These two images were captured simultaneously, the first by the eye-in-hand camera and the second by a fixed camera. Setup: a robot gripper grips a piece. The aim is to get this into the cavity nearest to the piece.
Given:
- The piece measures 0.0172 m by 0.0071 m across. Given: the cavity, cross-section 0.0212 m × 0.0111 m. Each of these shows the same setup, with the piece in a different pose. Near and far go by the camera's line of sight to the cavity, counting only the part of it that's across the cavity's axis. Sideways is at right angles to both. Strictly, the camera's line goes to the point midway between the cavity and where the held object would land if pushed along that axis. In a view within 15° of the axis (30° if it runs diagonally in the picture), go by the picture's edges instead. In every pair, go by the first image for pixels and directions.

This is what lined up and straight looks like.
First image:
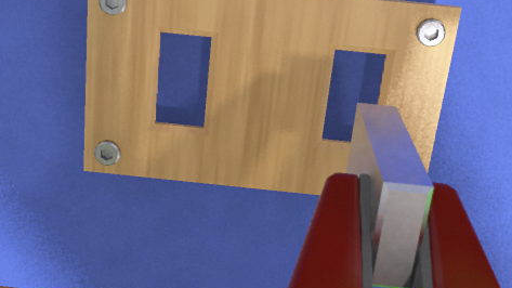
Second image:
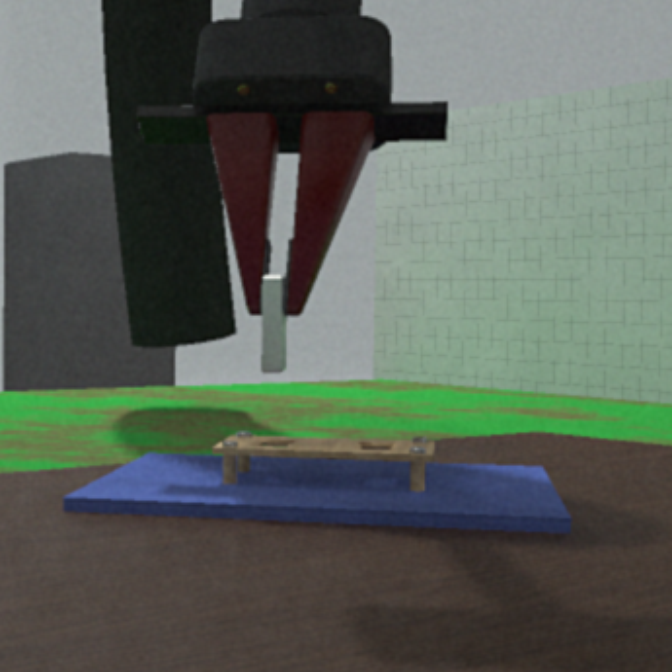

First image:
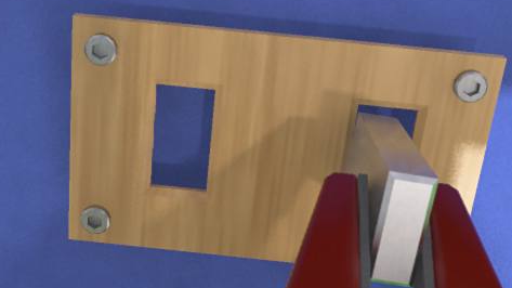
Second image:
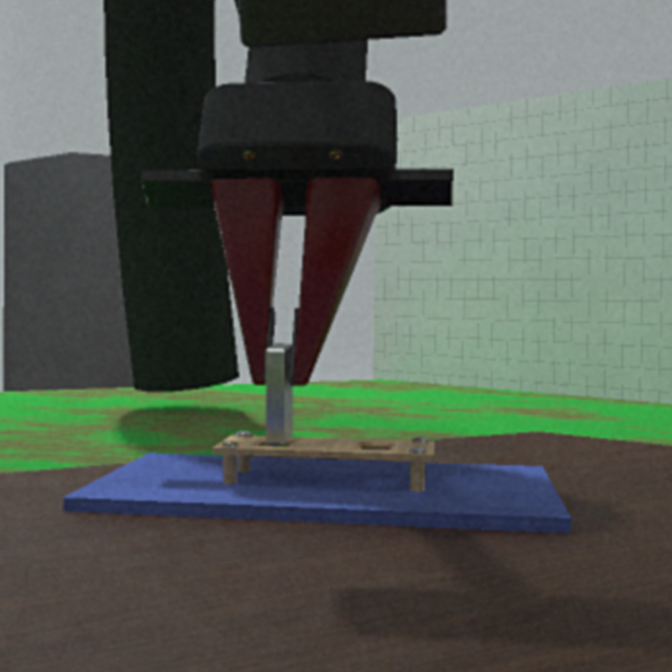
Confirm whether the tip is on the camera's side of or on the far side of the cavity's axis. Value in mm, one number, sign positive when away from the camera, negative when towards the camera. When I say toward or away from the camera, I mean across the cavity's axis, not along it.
-2.0
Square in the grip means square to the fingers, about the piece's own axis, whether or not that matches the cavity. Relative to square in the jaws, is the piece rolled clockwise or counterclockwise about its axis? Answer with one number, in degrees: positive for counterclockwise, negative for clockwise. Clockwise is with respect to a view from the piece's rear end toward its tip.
-3.4
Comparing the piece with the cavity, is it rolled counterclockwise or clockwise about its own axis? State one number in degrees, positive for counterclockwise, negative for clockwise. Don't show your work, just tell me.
-3.4
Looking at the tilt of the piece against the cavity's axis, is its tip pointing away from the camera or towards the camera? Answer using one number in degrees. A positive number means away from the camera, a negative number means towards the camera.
4.8
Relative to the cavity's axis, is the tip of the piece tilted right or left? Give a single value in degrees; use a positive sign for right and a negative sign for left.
-2.5
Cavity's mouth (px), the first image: (379, 161)
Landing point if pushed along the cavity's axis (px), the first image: (366, 155)
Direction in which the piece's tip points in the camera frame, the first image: [0.05, -0.28, 0.96]

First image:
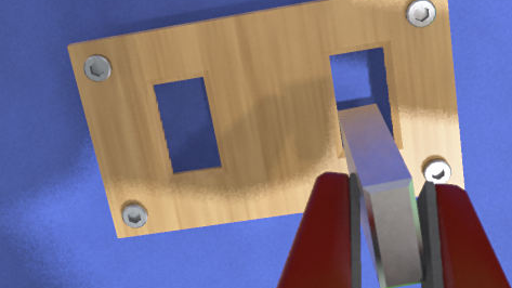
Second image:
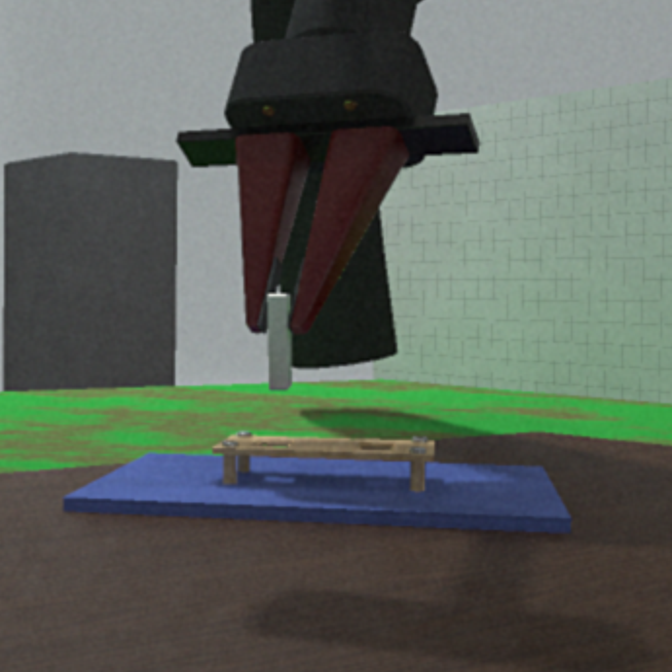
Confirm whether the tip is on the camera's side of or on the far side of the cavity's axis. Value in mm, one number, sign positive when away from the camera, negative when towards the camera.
2.1
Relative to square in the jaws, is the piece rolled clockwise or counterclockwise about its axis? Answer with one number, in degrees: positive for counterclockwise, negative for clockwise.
17.8
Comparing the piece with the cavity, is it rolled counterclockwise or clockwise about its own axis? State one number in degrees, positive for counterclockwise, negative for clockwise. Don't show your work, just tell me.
1.9
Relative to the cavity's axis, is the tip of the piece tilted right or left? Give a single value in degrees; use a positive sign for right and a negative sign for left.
-1.8
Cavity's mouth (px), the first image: (363, 101)
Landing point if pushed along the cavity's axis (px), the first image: (353, 113)
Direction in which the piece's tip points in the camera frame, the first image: [0.04, -0.35, 0.94]
